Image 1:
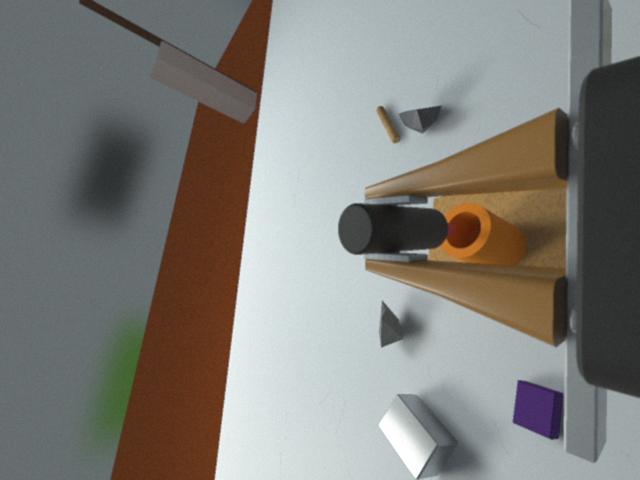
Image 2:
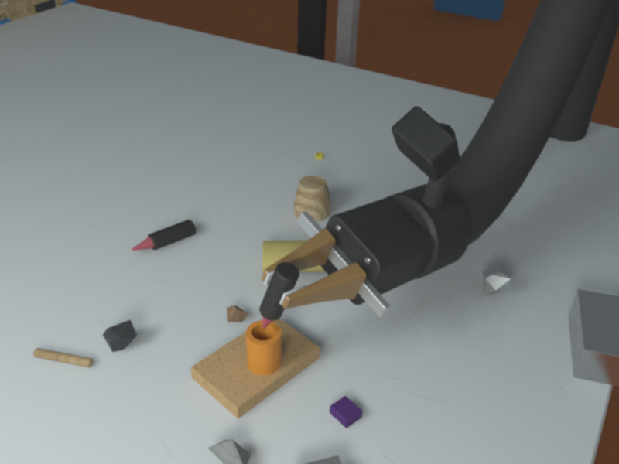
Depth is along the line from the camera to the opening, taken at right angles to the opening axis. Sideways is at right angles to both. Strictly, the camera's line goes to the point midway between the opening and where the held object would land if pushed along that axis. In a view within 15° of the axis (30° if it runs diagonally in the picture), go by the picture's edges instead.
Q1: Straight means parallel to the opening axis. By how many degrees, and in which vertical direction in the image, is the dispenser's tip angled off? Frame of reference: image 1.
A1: 12° up
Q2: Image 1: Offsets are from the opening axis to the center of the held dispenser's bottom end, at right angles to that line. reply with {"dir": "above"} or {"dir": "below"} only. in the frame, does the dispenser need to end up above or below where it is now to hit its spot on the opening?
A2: {"dir": "above"}
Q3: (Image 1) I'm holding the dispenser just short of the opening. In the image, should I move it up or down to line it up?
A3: up
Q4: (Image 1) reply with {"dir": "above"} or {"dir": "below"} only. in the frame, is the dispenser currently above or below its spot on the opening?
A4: {"dir": "below"}
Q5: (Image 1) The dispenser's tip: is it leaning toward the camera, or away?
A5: away
